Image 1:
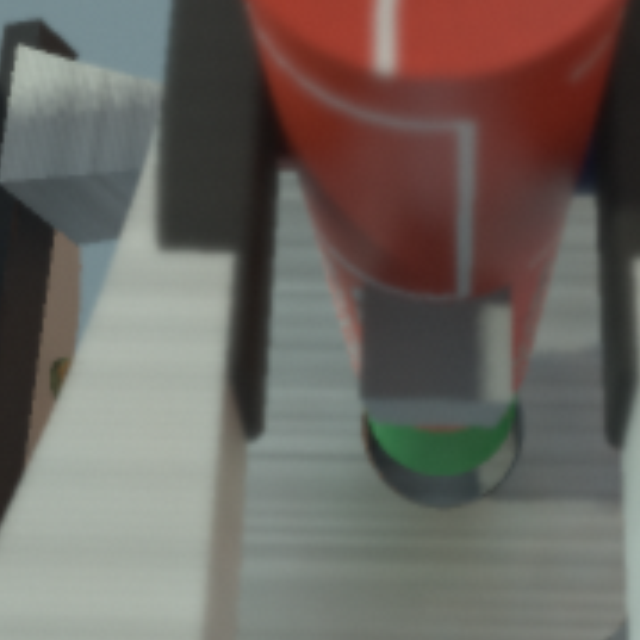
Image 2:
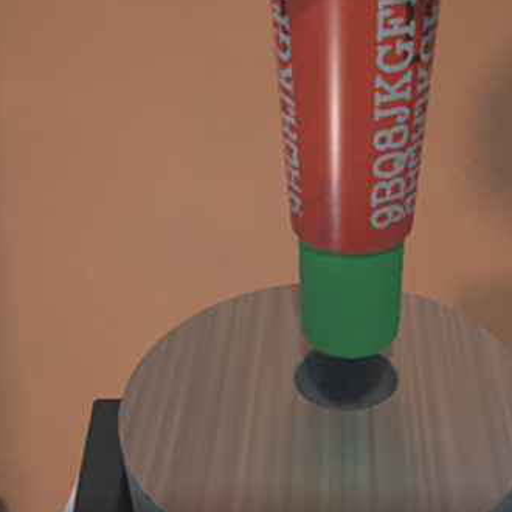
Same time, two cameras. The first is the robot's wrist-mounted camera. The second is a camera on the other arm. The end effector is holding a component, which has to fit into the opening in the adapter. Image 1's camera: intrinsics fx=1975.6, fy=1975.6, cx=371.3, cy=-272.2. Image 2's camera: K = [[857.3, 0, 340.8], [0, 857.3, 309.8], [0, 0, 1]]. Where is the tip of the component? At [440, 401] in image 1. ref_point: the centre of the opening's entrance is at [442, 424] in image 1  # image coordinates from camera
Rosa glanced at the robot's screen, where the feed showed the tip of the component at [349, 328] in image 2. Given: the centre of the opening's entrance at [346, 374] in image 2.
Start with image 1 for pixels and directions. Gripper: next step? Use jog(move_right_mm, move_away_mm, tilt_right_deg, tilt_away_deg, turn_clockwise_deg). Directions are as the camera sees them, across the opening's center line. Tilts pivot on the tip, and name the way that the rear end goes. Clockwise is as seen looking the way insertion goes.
jog(0.1, 0.4, 0, 0, 0)
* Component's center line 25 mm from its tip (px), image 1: [439, 303]
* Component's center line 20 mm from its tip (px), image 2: [352, 198]
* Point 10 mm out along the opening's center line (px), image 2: [346, 317]
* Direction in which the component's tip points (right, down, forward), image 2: [-0.01, 0.82, 0.58]
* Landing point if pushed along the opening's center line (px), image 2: [349, 375]
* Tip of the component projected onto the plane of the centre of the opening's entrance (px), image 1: [441, 429]
